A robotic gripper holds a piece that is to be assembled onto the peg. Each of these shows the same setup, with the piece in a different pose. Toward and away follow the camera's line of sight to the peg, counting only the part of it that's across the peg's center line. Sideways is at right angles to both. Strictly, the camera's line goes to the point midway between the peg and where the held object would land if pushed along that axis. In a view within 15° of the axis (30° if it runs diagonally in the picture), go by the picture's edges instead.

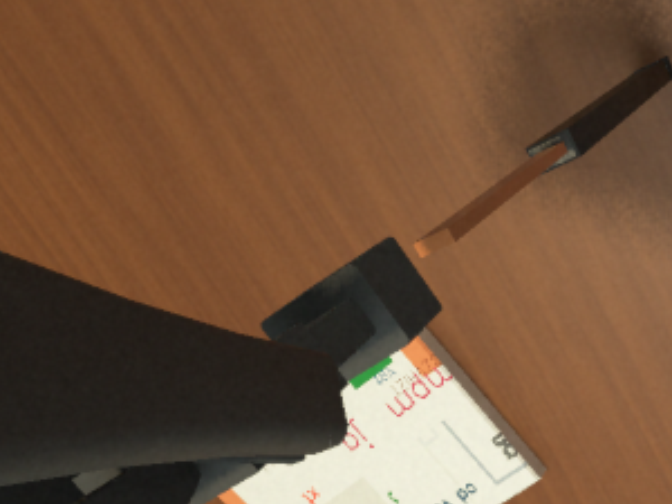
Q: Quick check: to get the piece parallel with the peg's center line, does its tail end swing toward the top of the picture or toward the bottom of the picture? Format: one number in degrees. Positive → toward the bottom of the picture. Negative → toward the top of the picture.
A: 2

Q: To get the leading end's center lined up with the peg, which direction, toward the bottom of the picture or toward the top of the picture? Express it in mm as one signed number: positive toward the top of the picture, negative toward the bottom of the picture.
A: 0.6

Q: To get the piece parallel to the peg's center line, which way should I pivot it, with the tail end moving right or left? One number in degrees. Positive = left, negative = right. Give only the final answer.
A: 4

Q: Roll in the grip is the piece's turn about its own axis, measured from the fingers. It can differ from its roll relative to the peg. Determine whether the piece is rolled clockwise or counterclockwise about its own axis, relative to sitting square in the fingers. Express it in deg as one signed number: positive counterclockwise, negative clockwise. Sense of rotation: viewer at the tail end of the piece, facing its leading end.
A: 6

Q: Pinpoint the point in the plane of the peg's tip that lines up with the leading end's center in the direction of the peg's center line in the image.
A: [441, 247]

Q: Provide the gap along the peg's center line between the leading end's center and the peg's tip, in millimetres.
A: 23.0

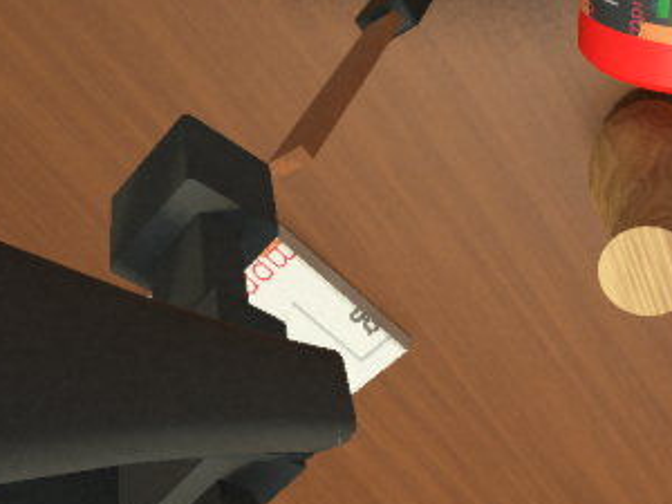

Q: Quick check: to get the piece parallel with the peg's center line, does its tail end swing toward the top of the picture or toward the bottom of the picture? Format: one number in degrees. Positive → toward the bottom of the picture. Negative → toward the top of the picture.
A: -11

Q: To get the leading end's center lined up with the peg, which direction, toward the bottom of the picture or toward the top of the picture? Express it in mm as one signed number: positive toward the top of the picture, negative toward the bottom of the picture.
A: -6.6

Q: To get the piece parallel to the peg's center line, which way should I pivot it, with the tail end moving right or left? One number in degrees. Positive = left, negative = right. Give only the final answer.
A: 18

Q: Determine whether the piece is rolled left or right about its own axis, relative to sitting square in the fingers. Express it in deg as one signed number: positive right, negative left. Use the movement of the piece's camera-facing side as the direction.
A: -8

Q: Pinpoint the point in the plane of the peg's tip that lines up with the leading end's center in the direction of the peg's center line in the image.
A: [249, 113]

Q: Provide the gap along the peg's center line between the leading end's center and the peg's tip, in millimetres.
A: 21.7

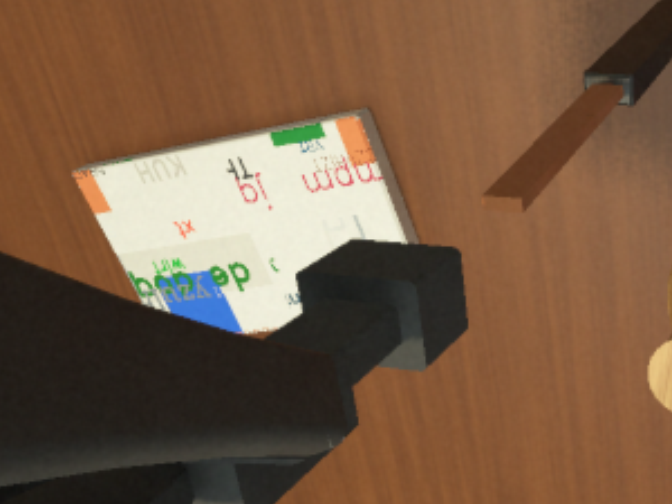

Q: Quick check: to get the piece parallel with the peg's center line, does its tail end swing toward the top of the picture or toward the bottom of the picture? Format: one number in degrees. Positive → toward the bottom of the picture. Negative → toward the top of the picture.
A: 5

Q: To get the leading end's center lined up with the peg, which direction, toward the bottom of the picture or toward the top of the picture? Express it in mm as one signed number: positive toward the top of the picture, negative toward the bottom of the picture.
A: -0.3

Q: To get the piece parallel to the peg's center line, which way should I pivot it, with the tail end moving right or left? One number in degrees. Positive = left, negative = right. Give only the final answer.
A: -2

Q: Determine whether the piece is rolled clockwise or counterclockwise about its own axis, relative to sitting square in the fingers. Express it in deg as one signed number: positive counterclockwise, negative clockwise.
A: -26

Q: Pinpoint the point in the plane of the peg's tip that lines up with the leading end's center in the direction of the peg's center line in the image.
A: [489, 201]

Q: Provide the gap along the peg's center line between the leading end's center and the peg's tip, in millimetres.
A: 29.1

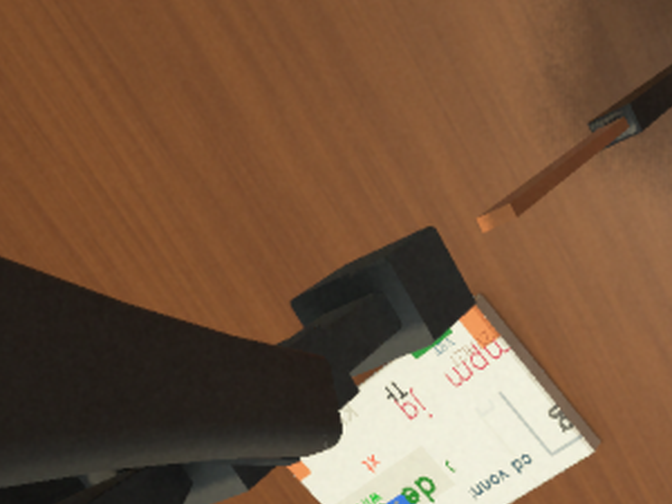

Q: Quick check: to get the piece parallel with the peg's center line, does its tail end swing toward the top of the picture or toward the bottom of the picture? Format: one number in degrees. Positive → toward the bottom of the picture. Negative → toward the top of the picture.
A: 0

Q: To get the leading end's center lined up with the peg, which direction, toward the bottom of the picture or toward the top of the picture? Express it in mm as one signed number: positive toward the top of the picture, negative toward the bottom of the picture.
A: 0.0

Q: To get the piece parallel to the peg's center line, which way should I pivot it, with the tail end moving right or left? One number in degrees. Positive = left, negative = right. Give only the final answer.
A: 0

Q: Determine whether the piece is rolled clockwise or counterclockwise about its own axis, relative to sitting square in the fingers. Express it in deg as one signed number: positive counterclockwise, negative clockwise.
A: 0

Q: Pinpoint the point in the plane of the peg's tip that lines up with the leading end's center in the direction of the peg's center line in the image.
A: [496, 218]

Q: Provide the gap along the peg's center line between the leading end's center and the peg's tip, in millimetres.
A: 28.8

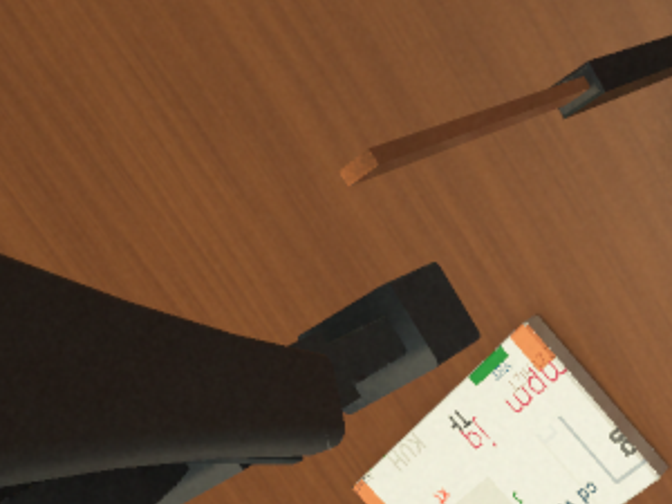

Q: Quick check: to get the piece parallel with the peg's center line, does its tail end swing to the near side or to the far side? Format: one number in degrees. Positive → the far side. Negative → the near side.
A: 10

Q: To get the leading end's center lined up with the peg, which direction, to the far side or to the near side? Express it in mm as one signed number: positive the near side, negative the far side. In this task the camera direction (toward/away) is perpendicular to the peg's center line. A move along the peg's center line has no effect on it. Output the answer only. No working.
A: -2.8

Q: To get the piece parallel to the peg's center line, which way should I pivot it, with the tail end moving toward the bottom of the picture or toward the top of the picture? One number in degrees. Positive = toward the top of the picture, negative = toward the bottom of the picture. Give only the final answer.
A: -2

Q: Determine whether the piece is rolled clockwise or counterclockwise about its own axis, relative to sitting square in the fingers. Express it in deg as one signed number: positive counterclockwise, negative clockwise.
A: 6

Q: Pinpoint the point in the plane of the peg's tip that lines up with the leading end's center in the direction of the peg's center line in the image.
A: [448, 305]

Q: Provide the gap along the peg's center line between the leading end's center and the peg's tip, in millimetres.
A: 7.5

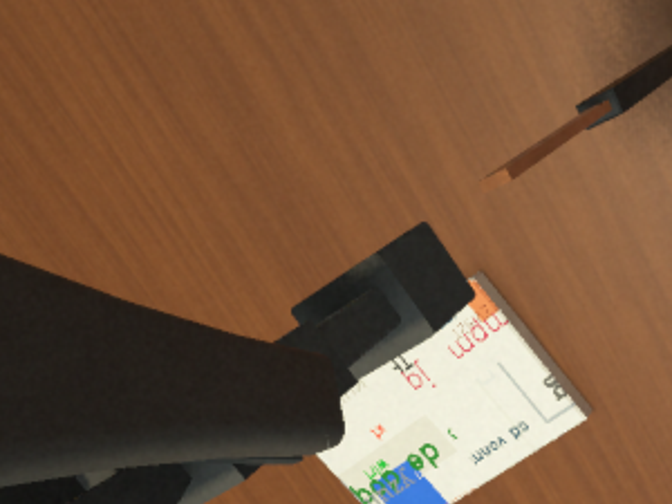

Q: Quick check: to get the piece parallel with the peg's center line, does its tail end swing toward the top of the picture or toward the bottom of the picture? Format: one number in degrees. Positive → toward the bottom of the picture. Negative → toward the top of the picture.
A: 0

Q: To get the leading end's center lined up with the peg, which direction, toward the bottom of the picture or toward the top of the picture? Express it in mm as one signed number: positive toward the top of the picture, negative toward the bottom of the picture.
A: -2.5

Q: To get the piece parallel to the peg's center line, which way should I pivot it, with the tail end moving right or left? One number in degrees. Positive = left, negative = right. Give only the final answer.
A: 0

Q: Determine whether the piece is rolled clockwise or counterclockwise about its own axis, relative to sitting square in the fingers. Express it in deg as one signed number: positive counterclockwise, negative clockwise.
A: 7

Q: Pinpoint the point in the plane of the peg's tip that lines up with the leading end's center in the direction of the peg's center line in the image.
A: [558, 170]

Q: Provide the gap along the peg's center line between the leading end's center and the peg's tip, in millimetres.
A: 56.9

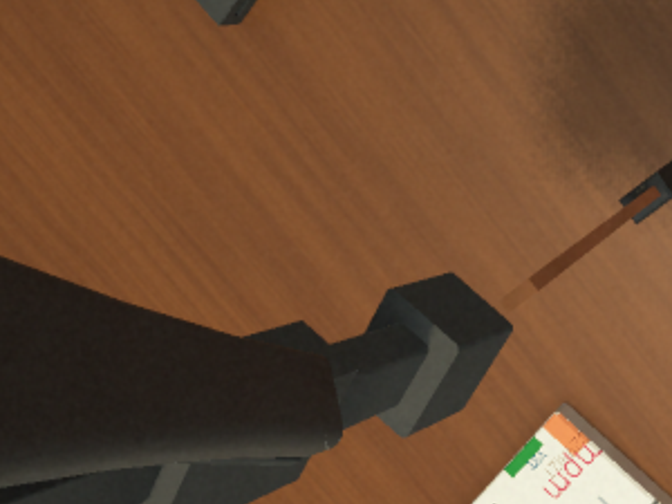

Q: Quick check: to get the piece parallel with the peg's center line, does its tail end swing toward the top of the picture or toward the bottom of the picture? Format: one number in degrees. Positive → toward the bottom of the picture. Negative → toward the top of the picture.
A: 7

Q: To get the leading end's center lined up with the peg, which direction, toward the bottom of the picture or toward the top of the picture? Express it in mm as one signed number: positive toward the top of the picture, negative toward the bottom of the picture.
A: 0.0

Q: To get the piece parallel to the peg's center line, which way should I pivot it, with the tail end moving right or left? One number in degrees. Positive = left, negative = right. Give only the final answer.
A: -6

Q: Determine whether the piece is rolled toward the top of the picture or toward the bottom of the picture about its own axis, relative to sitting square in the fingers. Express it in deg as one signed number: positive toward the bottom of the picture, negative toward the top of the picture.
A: -31

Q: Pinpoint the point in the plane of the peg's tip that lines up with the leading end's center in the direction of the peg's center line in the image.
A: [518, 296]

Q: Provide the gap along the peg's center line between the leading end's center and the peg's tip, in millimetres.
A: 19.5

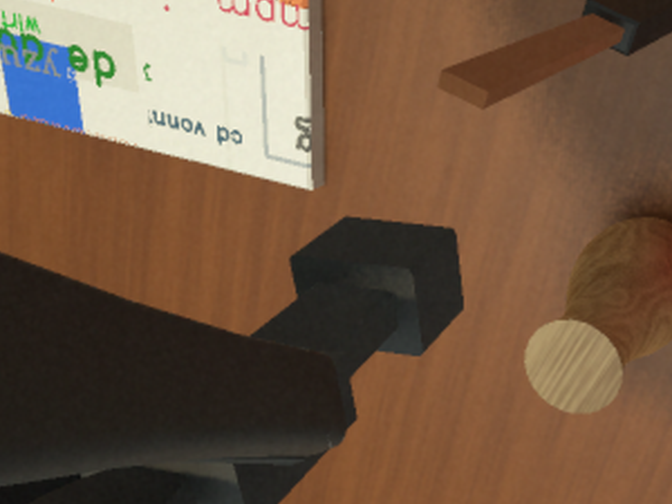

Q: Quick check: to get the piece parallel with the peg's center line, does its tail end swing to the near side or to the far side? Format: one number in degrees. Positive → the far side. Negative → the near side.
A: -2

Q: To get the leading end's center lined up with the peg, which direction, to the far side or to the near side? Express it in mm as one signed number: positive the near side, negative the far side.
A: 13.6

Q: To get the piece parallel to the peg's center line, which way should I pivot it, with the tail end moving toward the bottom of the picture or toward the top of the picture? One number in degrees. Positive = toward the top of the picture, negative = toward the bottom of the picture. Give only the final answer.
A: 4

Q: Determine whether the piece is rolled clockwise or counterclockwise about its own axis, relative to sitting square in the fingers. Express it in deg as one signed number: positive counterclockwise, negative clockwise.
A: -27

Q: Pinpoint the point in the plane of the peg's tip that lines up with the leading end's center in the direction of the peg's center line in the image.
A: [440, 238]

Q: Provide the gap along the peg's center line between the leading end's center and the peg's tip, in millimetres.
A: 10.4
